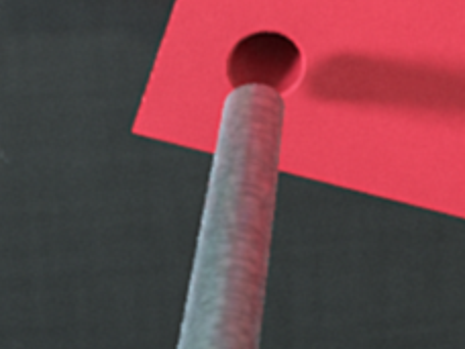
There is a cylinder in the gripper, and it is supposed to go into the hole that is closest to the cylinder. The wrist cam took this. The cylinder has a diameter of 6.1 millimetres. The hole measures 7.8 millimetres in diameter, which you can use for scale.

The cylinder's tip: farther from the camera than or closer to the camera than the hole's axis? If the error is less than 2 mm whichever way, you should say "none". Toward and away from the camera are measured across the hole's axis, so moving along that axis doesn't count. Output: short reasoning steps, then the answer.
Tip at x=255, y=104, hole at x=266, y=66
Gap along the axis ≈ 5.3 mm
Pushed straight in, it lands at x=258, y=77
Its miss has a component of 12.1 px farther from the camera
Scale that way ≈ 8.54 px/mm
Offset = 12.1 / 8.54 = 1.4 mm
So: none

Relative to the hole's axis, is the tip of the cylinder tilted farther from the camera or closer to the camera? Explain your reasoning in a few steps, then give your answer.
If it were straight, the cylinder would be seen about 31° from end-on
It's seen about 44° from end-on
Its back end leans 44 - 31 = 13° farther from the camera, so its tip points closer to the camera
So: closer

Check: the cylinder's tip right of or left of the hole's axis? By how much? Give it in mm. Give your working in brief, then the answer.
Tip at x=255, y=104, hole at x=266, y=66
Gap along the axis ≈ 5.3 mm
Pushed straight in, it lands at x=258, y=77
Its miss has a component of 6.3 px left
Scale that way ≈ 9.36 px/mm
Offset = 6.3 / 9.36 = 0.7 mm
So: left, 0.7 mm
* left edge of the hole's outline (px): x=229, y=63
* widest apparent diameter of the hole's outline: 73 px
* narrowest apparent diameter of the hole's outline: 65 px
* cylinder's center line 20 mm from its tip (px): x=228, y=283
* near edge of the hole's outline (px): x=270, y=32
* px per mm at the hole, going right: 9.4
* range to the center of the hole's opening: 10.9 cm
